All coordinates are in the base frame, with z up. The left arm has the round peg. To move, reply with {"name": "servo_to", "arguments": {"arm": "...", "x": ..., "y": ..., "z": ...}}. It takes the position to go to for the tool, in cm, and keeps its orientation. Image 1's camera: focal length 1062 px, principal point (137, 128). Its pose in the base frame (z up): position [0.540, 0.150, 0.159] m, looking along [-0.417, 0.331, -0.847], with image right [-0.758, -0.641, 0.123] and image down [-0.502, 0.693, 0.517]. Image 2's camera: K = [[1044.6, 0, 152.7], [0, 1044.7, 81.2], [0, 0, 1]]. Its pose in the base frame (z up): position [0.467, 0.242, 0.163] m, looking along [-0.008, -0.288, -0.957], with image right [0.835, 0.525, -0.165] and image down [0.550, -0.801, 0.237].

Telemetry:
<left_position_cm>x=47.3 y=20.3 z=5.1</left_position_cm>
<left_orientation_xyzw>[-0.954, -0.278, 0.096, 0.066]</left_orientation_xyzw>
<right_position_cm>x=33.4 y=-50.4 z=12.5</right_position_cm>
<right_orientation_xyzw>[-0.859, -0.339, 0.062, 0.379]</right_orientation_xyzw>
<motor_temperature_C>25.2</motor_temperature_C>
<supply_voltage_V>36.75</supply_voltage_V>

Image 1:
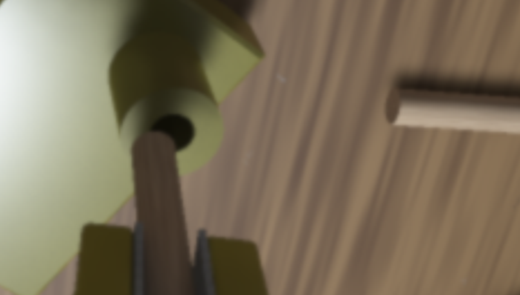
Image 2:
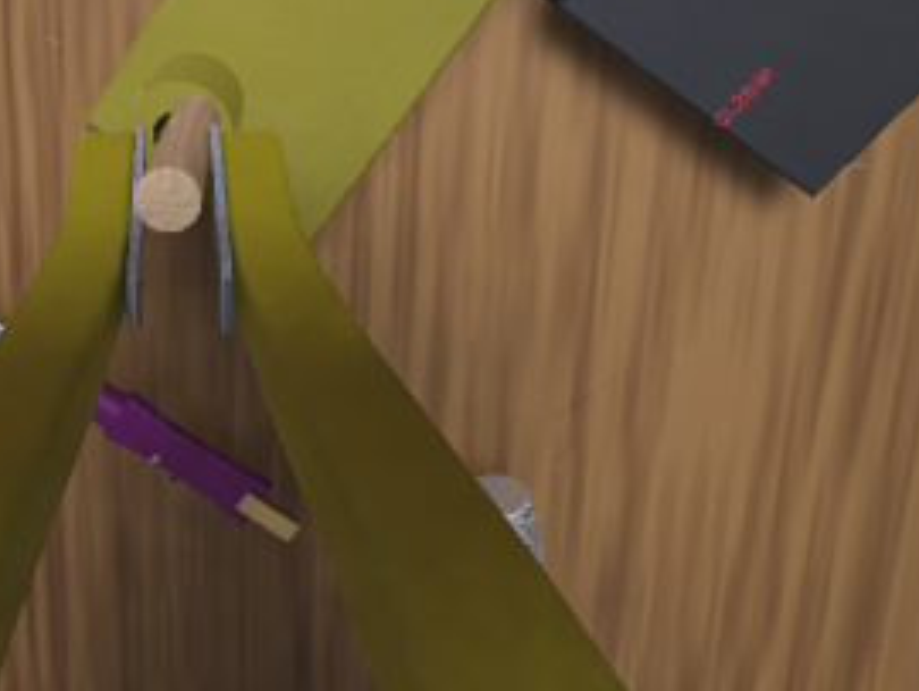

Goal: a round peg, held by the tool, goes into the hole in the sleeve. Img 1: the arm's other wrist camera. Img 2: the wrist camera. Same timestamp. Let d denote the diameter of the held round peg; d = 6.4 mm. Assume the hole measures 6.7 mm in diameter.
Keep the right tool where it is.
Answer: {"name": "servo_to", "arguments": {"arm": "right", "x": 33.4, "y": -50.4, "z": 12.5}}

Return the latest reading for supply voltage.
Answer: 36.75 V
